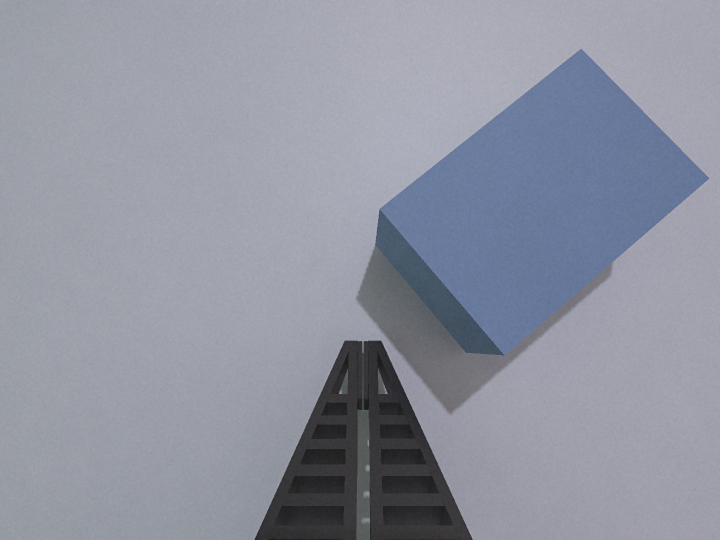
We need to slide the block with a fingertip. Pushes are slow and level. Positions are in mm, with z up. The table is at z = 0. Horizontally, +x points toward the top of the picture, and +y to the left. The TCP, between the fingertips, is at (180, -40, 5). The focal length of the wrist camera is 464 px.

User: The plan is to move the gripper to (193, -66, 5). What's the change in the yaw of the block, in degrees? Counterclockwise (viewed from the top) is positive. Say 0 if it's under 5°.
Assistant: 10

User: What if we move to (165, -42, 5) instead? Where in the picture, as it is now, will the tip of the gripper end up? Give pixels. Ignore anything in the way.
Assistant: (371, 404)
